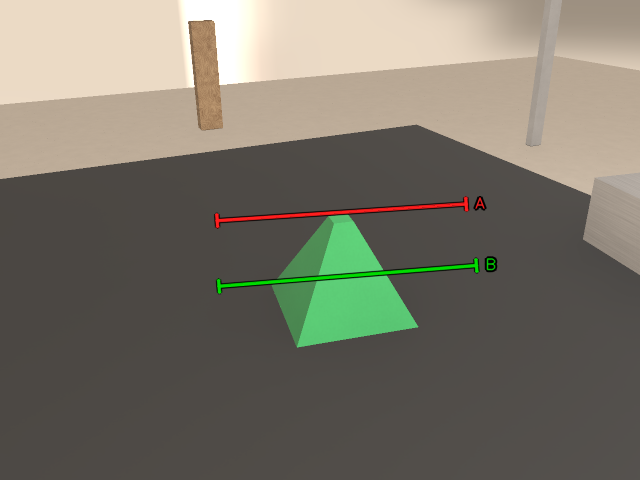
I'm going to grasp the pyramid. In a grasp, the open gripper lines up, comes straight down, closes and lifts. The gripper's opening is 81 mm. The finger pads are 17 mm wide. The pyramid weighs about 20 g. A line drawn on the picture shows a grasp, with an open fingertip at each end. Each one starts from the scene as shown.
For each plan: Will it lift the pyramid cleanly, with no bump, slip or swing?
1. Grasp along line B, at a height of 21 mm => No.
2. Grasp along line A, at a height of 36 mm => No.
